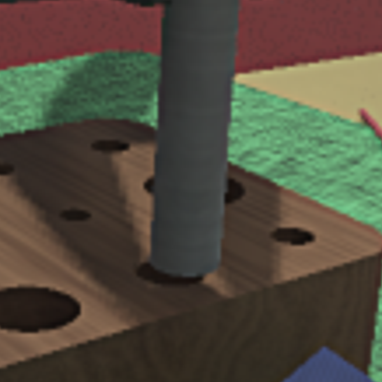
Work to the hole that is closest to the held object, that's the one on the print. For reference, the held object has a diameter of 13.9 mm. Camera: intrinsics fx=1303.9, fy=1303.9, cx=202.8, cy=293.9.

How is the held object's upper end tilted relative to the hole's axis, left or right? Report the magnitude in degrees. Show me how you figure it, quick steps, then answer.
Tip at (184, 261)
30 mm back along its center line: (193, 116)
If it were straight, that would be at (193, 116)
The difference has a component of 0.0 px left
At about 5.31 px/mm, that's 0.0 / 5.31 = 0.0 mm
Its upper end leans asin(0.0 / 30) = 0° that way
Answer: 0°

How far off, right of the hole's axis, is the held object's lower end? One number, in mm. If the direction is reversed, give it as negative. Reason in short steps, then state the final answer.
Tip at (184, 261), hole at (170, 269)
Gap along the axis ≈ 6.5 mm
Pushed straight in, it lands at (182, 291)
Its miss has a component of 13.3 px right
Scale that way ≈ 4.91 px/mm
Offset = 13.3 / 4.91 = 2.7 mm
Answer: +2.7

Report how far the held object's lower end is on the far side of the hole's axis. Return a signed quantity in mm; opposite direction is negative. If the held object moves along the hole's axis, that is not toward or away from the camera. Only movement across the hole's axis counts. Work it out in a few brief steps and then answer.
Tip at (184, 261), hole at (170, 269)
Gap along the axis ≈ 6.5 mm
Pushed straight in, it lands at (182, 291)
Its miss has a component of 21.0 px towards the camera
Scale that way ≈ 2.04 px/mm
Offset = 21.0 / 2.04 = 10.3 mm
Answer: -10.3

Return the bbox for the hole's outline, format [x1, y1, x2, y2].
[136, 255, 205, 284]

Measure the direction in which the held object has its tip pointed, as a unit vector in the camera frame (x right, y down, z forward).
[-0.06, 0.90, 0.43]

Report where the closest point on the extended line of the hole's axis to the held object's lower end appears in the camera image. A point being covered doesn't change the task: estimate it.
(172, 240)
